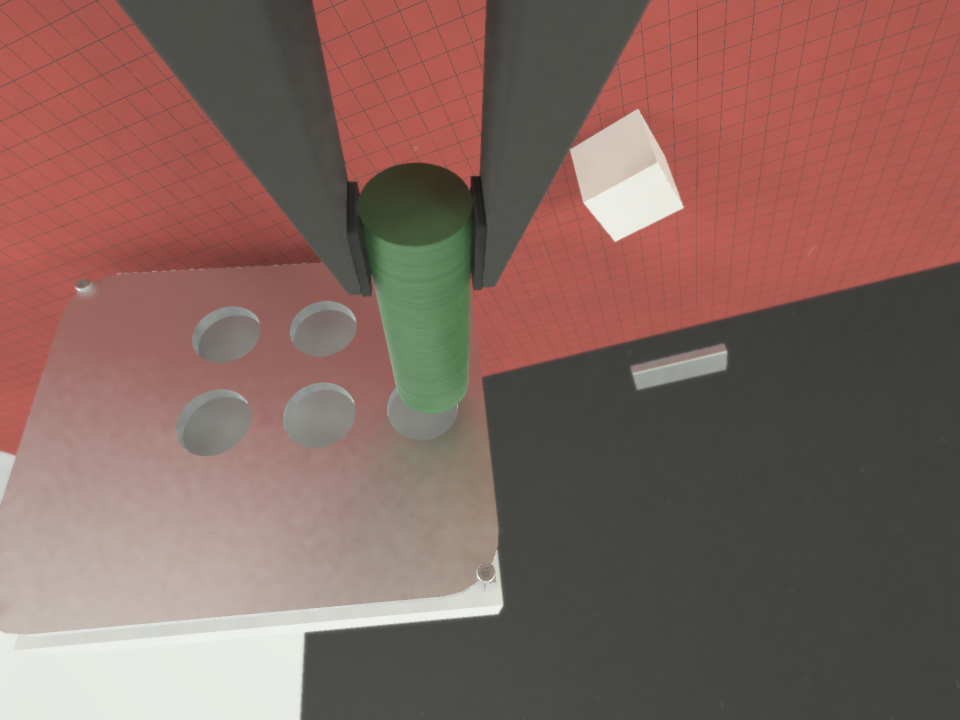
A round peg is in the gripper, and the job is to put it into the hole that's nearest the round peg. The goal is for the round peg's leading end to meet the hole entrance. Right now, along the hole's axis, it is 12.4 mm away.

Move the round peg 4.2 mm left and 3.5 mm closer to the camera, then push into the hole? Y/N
Yes. It's already straight, so go ahead.
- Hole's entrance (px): (422, 407)
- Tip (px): (432, 381)
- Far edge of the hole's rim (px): (419, 376)
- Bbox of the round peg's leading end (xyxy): [396, 350, 468, 414]
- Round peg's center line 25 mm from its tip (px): (428, 342)
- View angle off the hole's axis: 25.3 degrees
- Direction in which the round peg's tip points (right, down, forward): [-0.02, 0.50, 0.87]
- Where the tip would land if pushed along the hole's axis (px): (433, 397)
